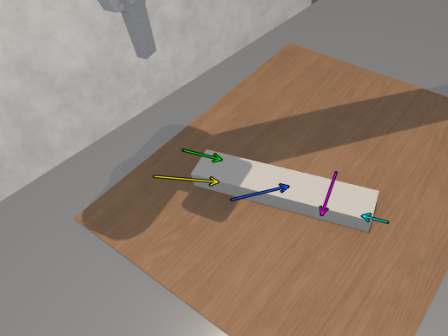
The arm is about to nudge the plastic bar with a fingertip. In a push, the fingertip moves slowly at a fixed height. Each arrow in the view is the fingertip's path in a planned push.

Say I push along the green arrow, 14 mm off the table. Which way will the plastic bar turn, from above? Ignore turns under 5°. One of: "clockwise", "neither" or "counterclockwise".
neither
